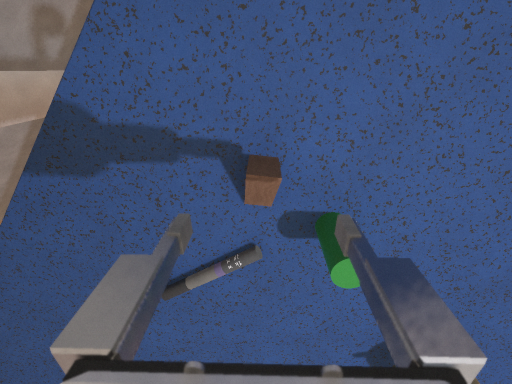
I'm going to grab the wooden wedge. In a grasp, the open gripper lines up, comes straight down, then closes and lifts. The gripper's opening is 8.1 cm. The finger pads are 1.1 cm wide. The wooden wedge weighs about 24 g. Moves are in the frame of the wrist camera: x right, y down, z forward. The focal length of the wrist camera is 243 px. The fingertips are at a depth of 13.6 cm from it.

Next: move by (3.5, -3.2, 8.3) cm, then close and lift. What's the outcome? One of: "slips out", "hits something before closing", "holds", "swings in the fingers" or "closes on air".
hits something before closing

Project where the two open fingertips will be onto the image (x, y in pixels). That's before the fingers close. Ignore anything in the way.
(254, 175) and (344, 176)

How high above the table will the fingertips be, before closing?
1.9 cm

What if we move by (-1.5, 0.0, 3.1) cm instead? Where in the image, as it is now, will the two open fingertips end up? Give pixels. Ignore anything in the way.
(181, 217) and (299, 218)

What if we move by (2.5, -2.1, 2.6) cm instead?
(239, 187) and (360, 188)

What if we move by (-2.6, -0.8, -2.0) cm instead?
(126, 211) and (294, 212)

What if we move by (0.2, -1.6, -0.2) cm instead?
(193, 195) and (340, 196)

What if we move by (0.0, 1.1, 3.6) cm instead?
(204, 231) and (319, 233)

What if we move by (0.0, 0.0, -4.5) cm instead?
(160, 238) and (375, 240)

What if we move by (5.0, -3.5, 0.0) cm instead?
(279, 161) and (425, 161)

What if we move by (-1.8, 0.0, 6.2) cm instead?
(189, 213) and (288, 213)
